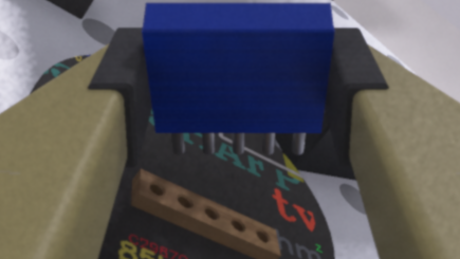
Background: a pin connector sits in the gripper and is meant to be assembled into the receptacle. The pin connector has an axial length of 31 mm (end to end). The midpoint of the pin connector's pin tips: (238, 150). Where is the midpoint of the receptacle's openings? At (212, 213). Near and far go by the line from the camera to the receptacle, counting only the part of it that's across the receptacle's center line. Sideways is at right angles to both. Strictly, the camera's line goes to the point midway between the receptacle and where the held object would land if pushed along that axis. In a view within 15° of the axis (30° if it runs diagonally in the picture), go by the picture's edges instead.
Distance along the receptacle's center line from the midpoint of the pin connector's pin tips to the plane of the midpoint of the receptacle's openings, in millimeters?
6 mm

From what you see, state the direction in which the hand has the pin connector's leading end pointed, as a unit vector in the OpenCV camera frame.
[0.00, 0.68, 0.73]

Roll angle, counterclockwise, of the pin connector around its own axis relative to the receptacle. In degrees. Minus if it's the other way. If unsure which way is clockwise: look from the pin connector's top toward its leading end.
0

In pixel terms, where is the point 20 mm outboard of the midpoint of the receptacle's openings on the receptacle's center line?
(284, 124)

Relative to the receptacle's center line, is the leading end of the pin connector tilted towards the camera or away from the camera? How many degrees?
33° away

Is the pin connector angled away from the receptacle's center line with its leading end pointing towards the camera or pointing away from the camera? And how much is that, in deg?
33° away

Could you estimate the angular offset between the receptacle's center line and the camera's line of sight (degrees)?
58

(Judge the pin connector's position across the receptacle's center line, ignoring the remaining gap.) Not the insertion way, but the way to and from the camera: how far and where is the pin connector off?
10 mm too far from the camera

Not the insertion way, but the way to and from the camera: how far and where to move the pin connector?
10 mm closer to the camera

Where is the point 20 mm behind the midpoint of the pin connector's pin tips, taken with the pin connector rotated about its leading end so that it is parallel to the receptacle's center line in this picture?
(307, 63)

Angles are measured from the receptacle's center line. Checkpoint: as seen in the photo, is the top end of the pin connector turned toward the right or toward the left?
left

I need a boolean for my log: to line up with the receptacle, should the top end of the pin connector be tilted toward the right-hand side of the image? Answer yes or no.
yes

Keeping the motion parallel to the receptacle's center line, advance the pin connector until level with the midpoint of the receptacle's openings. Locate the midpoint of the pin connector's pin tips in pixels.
(217, 176)

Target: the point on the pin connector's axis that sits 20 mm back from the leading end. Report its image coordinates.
(238, 69)
